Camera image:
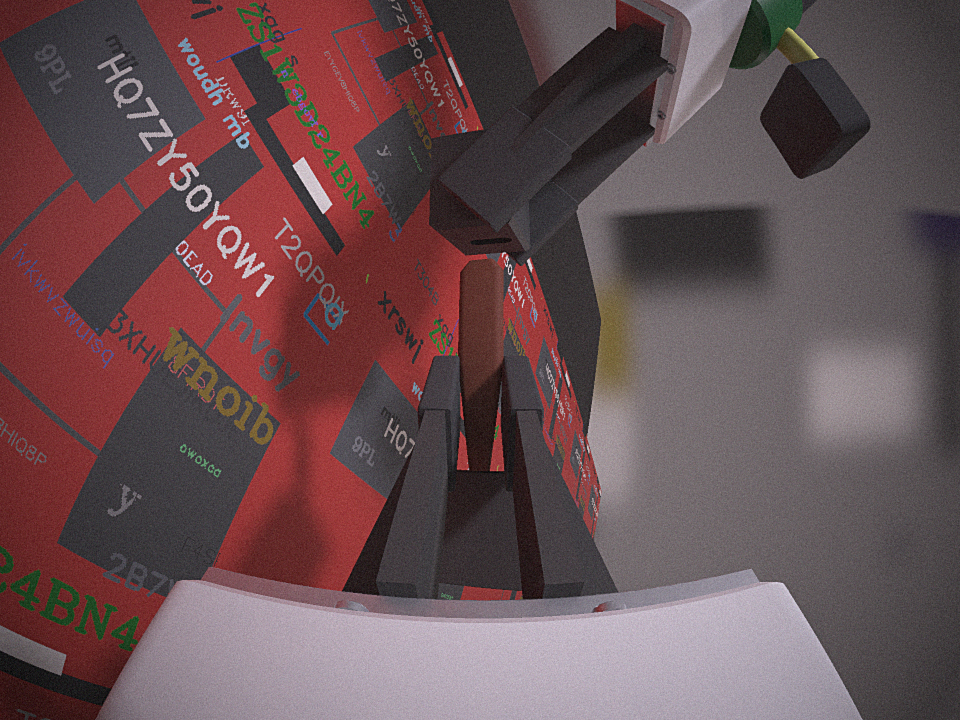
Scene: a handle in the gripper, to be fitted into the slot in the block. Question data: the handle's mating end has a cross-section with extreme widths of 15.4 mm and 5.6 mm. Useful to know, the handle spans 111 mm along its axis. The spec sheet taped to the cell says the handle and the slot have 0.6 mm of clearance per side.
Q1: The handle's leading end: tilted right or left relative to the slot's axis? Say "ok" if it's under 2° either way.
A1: ok

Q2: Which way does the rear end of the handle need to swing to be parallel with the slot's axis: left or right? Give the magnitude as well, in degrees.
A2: 1° right

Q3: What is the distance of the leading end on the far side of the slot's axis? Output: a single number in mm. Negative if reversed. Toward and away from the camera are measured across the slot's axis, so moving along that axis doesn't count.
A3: -10.9

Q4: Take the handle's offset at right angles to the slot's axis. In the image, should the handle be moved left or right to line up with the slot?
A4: Right

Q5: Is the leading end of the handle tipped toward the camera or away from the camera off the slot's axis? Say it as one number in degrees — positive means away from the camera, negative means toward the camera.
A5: 9

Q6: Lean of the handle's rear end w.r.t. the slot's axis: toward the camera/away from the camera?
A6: toward

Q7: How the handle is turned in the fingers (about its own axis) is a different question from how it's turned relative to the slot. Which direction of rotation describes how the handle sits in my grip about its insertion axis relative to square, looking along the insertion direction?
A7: Counterclockwise

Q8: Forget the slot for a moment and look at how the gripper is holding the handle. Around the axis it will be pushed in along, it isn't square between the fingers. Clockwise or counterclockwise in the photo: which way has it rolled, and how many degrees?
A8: counterclockwise, 15 degrees
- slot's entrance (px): (490, 241)
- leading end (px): (481, 261)
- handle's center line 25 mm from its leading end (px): (480, 329)
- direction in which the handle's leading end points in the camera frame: [0.01, -0.98, 0.18]
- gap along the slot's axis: 10.8 mm
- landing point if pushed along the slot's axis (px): (481, 232)
